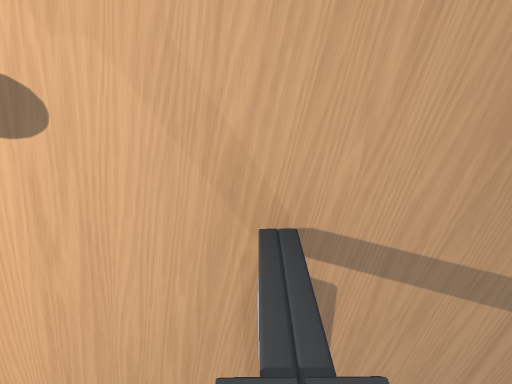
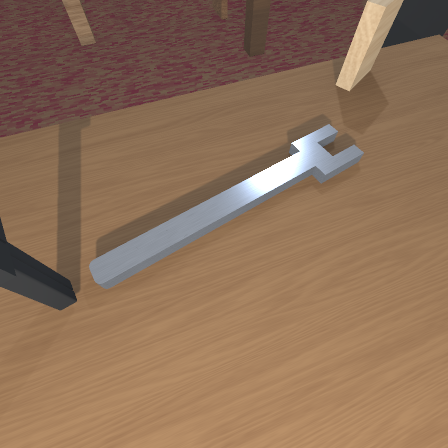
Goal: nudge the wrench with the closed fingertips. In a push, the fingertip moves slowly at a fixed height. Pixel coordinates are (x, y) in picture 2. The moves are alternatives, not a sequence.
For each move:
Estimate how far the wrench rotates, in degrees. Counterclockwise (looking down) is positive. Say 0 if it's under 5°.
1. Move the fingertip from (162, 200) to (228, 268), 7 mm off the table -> 29
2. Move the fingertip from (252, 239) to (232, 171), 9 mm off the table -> -18
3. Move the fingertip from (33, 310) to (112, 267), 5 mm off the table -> 0
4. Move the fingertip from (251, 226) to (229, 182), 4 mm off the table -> -18
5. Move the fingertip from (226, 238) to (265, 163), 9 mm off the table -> 0
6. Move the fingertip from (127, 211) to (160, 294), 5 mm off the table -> 20
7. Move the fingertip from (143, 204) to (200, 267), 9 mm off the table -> 22
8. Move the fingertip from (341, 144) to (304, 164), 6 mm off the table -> 0
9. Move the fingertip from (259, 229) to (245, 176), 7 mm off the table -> 0
